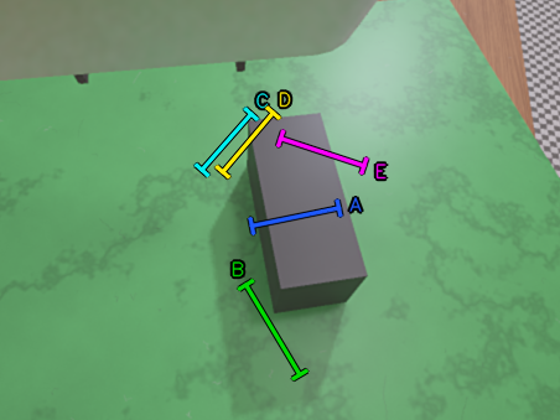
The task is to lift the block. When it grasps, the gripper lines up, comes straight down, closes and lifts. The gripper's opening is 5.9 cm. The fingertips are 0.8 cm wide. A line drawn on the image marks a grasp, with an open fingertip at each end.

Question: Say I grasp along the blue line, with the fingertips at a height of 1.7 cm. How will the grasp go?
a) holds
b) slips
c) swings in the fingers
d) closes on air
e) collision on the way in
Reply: a
